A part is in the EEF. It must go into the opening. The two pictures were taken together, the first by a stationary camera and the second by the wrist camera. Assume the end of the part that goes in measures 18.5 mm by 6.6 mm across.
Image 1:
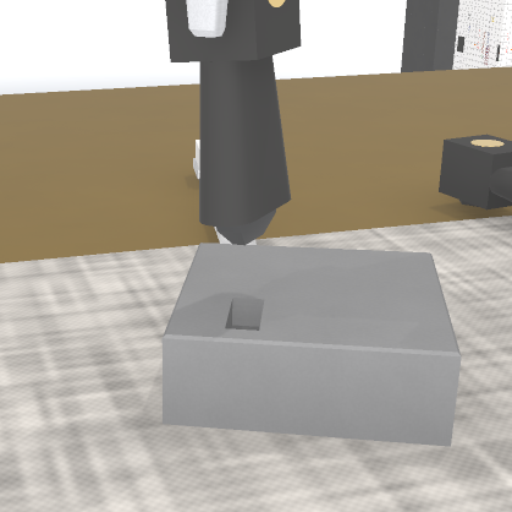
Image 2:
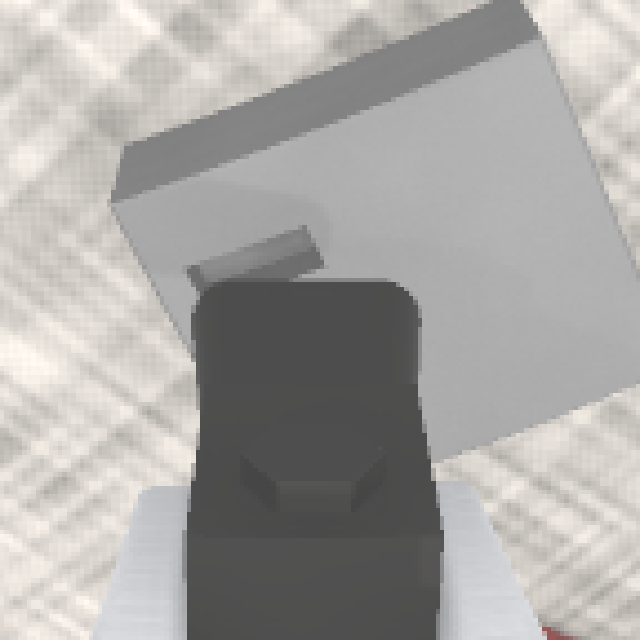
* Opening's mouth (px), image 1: (245, 313)
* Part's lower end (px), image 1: (248, 239)
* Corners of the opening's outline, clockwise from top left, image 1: (232, 297), (264, 299), (259, 330), (224, 328)
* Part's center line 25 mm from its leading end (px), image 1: (241, 138)
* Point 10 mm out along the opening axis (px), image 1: (246, 275)
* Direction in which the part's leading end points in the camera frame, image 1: [0.10, 0.94, 0.33]
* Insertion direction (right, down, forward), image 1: [0.02, 0.93, 0.37]
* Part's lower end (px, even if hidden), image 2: (305, 302)
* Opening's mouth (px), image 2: (255, 267)
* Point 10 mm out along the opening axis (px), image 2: (254, 300)
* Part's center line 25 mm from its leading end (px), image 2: (307, 386)
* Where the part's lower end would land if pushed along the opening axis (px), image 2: (303, 248)
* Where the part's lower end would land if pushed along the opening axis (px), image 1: (246, 301)

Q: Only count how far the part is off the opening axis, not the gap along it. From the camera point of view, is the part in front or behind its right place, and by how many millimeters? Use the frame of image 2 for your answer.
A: In front, 3.4 mm

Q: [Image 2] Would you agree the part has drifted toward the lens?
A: Yes

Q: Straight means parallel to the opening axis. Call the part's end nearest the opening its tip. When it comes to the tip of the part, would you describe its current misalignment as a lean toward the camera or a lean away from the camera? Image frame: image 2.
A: Away

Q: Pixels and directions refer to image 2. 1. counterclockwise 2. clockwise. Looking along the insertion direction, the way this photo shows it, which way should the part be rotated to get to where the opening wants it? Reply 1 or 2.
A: 1

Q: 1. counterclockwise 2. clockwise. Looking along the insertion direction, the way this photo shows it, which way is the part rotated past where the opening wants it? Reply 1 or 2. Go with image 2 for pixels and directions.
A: 2
